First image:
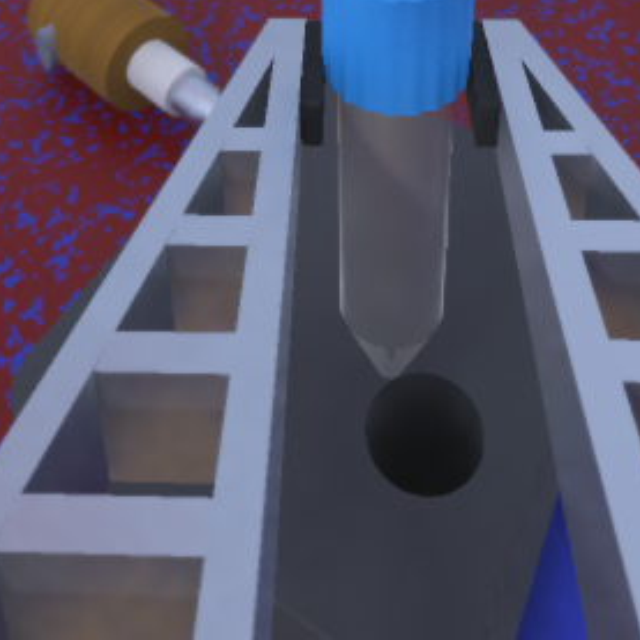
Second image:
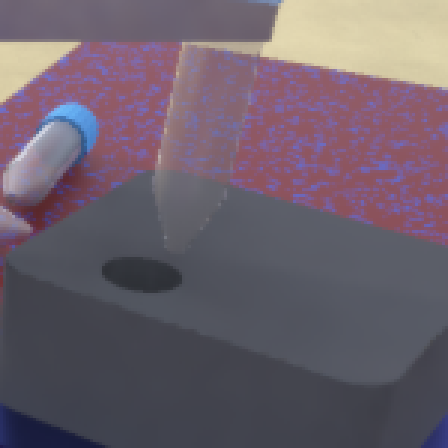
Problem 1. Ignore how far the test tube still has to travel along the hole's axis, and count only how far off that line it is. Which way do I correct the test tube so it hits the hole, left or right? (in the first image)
right

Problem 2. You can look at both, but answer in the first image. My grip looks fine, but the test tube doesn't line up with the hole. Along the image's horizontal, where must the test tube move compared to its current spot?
To the right of it.

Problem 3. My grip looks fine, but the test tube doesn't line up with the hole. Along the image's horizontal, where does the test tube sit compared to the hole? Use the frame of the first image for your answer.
To the left of it.

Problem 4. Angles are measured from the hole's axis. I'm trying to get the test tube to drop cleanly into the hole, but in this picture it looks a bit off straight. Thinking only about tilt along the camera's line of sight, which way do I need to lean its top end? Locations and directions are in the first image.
Toward the camera

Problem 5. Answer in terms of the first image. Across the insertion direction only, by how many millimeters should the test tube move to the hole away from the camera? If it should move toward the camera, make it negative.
-5.9 mm

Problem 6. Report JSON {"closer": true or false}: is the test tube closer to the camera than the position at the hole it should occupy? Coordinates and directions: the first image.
{"closer": false}

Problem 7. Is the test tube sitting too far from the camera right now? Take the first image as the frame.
Yes
